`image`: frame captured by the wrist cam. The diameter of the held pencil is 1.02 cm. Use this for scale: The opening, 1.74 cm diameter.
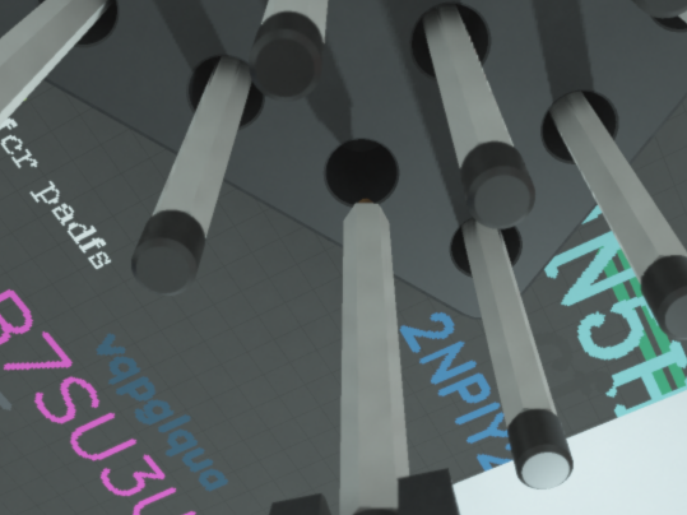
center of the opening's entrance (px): (361, 173)
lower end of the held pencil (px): (365, 199)
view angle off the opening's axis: 22 deg
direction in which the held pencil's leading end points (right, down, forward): [0.00, -0.50, 0.86]
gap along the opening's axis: 8.7 mm
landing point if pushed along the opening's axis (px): (365, 184)
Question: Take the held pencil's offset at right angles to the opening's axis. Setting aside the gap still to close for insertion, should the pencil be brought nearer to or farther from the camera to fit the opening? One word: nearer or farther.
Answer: nearer
